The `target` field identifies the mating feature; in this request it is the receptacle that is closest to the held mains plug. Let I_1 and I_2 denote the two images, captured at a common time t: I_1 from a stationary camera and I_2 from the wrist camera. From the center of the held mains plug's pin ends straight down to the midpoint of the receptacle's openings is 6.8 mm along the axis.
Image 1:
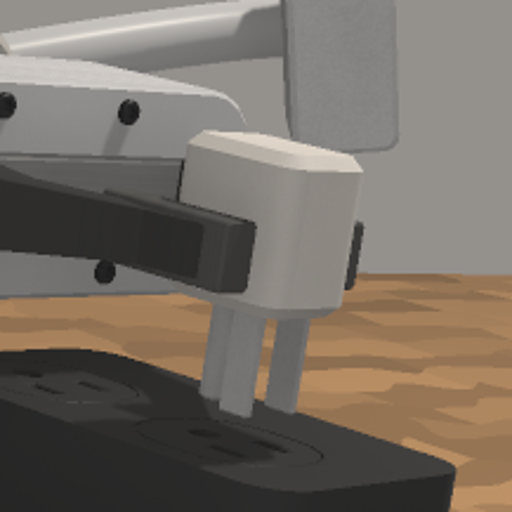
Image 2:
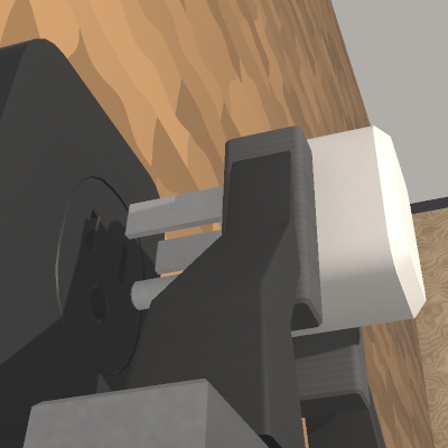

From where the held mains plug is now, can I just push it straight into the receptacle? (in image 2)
Yes. It's lined up and straight, so guide it straight in.
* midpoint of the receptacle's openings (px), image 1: (228, 441)
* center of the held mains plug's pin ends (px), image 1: (235, 405)
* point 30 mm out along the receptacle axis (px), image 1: (255, 280)
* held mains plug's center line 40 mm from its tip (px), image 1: (270, 188)
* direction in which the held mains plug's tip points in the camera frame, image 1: [-0.16, 0.97, 0.18]
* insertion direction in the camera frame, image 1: [-0.16, 0.97, 0.18]
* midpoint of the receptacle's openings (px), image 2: (105, 272)
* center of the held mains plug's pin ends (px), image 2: (139, 265)
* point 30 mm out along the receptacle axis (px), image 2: (264, 243)
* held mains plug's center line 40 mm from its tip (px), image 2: (359, 225)
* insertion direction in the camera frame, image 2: [-0.95, 0.22, 0.20]
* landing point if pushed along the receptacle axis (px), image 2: (104, 271)
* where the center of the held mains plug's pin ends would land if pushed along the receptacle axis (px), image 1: (229, 441)
